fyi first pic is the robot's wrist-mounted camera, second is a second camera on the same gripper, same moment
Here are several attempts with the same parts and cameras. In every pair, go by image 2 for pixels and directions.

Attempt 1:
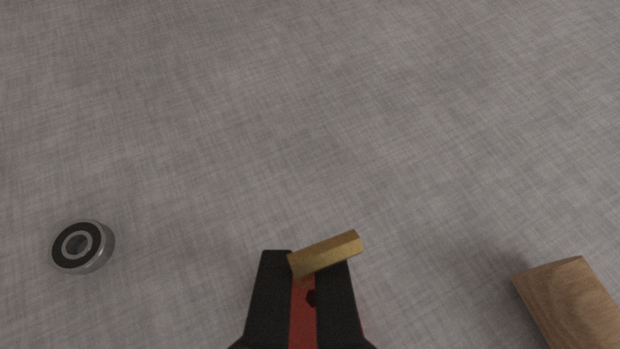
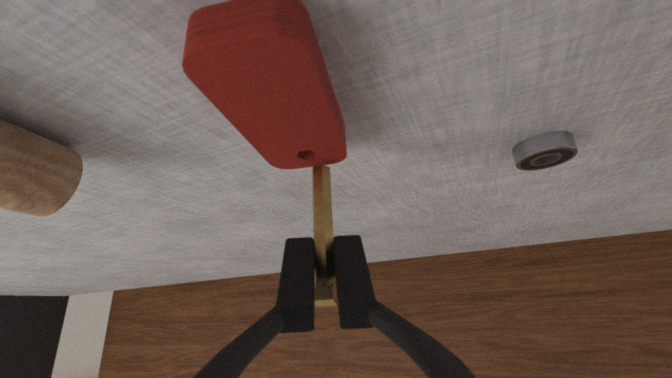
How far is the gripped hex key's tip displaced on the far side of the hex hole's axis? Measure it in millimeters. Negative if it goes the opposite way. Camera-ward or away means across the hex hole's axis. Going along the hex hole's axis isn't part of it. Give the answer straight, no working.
6.3
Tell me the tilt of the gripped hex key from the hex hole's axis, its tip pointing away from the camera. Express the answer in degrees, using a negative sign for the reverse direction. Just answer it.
0

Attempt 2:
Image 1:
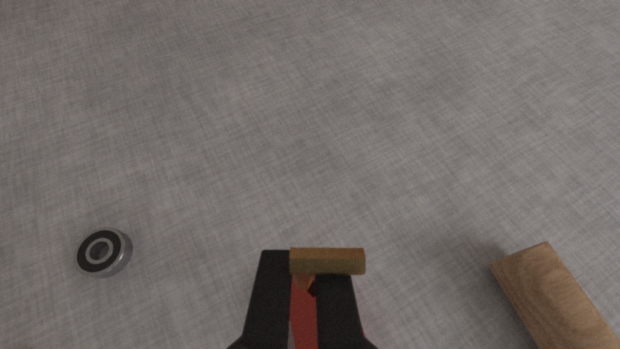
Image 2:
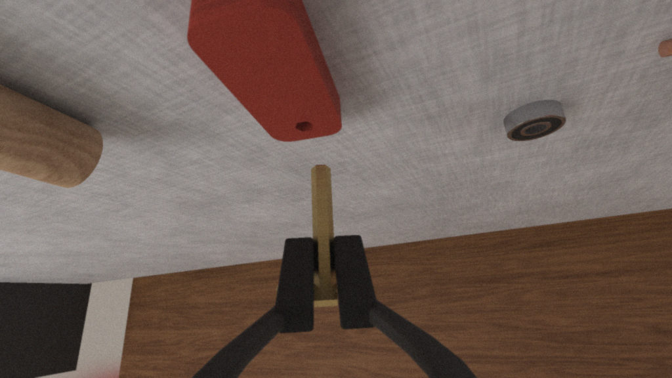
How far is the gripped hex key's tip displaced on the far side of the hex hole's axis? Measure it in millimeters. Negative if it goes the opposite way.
0.6
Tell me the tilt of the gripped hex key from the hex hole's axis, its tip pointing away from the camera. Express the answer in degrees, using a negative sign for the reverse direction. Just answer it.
1

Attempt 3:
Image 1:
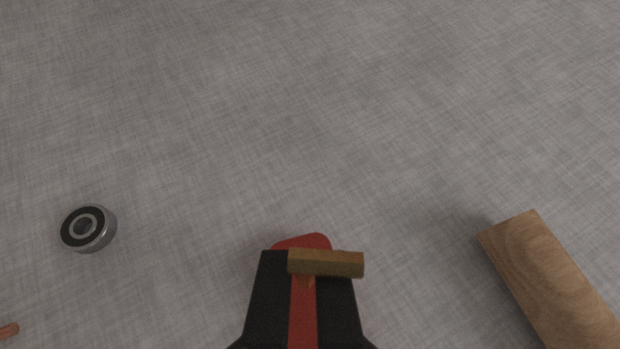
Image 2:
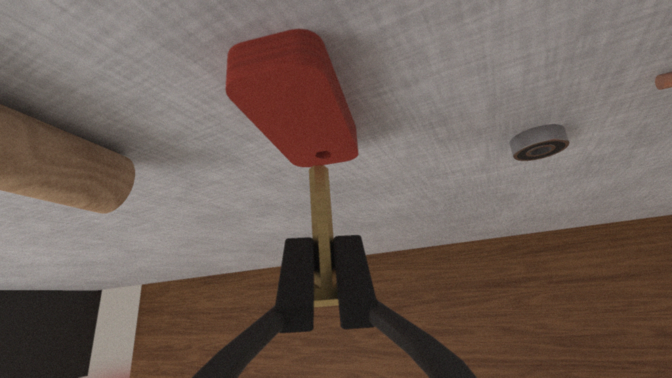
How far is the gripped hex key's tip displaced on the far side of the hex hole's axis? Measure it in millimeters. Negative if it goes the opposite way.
-10.5
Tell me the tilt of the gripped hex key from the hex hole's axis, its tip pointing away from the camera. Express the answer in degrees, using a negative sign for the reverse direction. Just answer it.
1

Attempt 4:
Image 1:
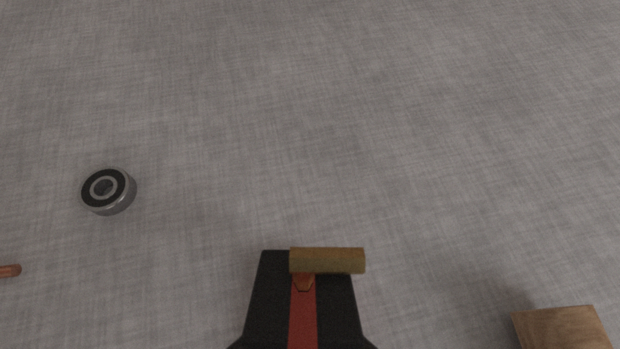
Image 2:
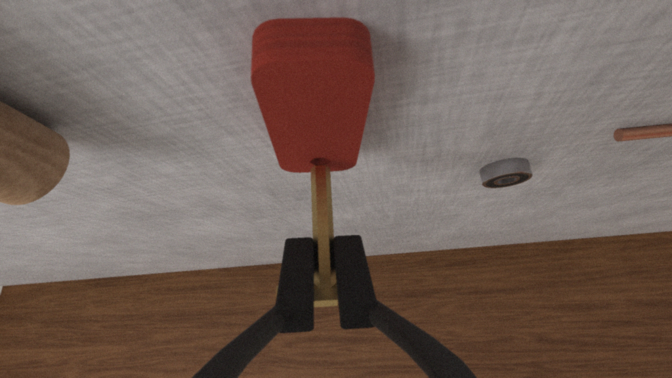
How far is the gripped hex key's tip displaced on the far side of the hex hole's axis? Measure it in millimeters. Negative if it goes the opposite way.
0.0
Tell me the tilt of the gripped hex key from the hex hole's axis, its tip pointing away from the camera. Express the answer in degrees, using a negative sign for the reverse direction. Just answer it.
0

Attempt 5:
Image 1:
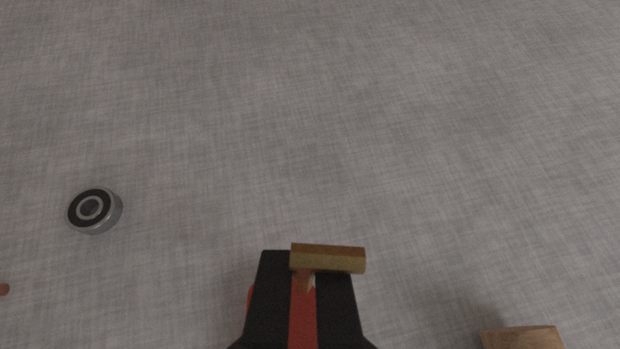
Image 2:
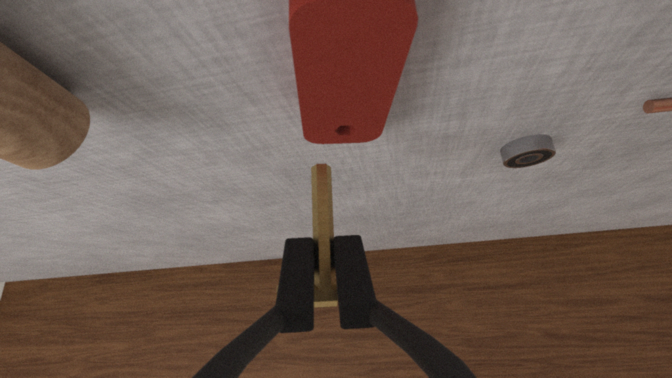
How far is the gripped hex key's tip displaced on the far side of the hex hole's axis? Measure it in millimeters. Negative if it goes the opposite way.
5.2
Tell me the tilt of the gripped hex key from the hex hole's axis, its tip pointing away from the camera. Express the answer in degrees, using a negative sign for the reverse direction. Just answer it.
-3
